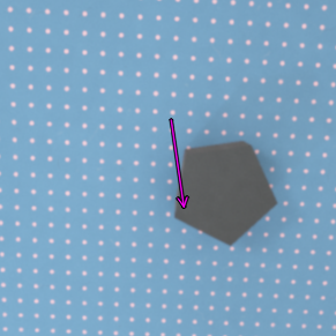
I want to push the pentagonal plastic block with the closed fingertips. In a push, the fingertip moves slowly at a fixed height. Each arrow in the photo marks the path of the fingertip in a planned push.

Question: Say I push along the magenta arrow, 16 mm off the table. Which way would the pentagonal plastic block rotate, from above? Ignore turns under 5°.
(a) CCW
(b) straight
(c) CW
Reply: a

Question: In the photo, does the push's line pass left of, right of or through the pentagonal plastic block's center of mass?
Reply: Left of it

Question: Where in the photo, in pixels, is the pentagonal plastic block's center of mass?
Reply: [221, 188]

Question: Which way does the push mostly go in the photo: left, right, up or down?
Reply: down

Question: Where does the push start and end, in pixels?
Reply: From [171, 119] to [183, 206]
